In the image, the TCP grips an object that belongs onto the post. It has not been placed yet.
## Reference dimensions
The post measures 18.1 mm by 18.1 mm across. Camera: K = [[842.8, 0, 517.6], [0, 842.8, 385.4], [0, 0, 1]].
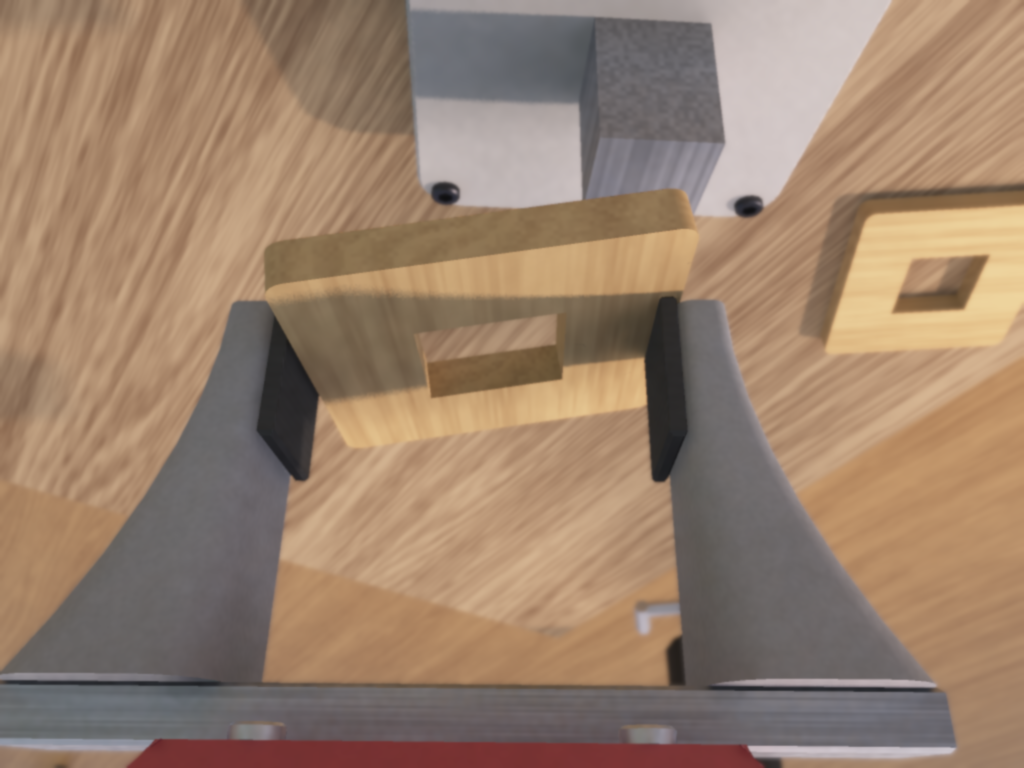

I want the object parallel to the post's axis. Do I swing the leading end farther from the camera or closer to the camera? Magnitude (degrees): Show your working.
If it were straight, the object would be seen about 62° from end-on
It's seen about 60° from end-on
Its rear end leans 62 - 60 = 2° closer to the camera, so its leading end points farther from the camera
Answer: closer, 2°

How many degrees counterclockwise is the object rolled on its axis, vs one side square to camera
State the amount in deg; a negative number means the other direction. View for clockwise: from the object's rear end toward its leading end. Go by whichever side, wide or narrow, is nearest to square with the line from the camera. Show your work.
Across its leading end, its midline runs from [311, 345] to [661, 296]
Square to the camera, that would run from [312, 347] to [661, 294]
So it's rolled about 1° clockwise
Answer: -1

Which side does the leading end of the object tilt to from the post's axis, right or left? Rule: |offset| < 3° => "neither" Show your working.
Leading end at [488, 320]
10 mm back along its center line: [498, 387]
If it were straight, that would be at [486, 389]
The difference has a component of 11.9 px right
At about 7.73 px/mm, that's 11.9 / 7.73 = 1.5 mm
Its rear end leans asin(1.5 / 10) = 9° that way, so its leading end points left
Answer: left

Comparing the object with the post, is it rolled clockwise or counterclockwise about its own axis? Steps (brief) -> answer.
Across its leading end, its midline runs from [311, 345] to [661, 296]
Matched to the post, that would run from [308, 338] to [658, 304]
So it's rolled about 5° counterclockwise
Answer: counterclockwise

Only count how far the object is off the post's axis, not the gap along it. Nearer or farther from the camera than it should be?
nearer

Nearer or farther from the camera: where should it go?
farther
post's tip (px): [649, 180]
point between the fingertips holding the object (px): [479, 329]
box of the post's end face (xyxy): [582, 137, 725, 216]
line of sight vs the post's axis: 53°
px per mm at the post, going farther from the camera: 4.1
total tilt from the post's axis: 9°
